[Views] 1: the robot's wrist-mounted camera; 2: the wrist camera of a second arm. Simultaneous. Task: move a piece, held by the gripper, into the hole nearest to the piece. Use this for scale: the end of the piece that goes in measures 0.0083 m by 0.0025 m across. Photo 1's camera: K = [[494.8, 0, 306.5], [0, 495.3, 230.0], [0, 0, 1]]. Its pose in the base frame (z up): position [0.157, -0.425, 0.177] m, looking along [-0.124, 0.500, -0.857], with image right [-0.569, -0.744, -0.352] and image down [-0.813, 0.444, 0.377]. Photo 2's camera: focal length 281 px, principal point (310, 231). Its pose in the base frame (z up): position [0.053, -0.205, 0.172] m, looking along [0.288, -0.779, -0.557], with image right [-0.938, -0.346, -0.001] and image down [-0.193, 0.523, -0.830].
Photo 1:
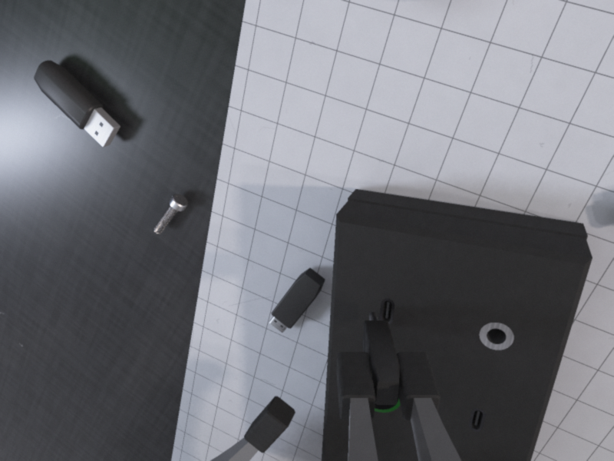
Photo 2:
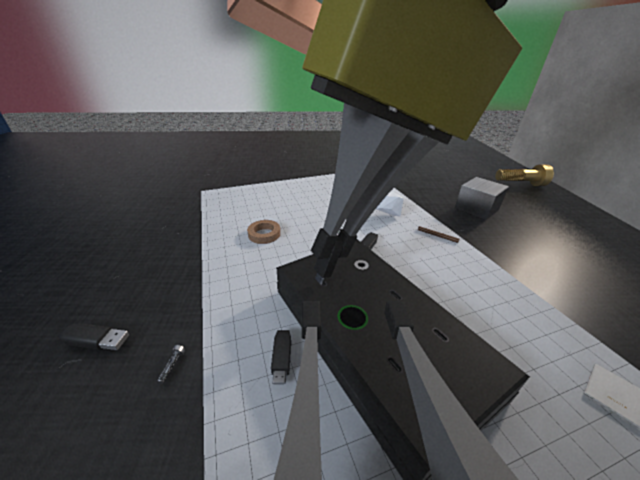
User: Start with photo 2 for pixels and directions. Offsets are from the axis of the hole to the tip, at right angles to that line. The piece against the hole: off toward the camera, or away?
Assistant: toward the camera
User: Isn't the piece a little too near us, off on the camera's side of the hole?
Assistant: Yes
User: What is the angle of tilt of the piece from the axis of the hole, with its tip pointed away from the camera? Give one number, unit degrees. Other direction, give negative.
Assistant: -12
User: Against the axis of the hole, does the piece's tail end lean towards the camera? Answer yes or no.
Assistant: no
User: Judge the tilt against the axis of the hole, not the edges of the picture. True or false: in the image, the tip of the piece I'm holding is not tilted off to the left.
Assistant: False
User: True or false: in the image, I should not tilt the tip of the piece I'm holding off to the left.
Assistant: True
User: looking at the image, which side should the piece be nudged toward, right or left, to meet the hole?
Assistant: right
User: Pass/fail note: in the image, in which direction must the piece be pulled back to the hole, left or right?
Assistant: Right
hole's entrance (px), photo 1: (387, 311)
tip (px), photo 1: (372, 321)
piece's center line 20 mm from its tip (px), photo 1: (380, 358)
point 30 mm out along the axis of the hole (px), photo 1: (365, 363)
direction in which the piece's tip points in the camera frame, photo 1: [0.00, -0.41, 0.91]
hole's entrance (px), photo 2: (321, 281)
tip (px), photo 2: (319, 281)
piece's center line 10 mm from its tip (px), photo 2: (323, 269)
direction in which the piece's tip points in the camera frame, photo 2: [-0.30, 0.88, 0.37]
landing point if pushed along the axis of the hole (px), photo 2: (318, 285)
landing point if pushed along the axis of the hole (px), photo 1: (375, 315)
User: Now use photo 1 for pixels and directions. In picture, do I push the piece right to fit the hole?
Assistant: Yes
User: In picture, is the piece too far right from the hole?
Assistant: No
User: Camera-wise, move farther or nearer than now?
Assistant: Nearer
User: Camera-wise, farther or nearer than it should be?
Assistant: Farther
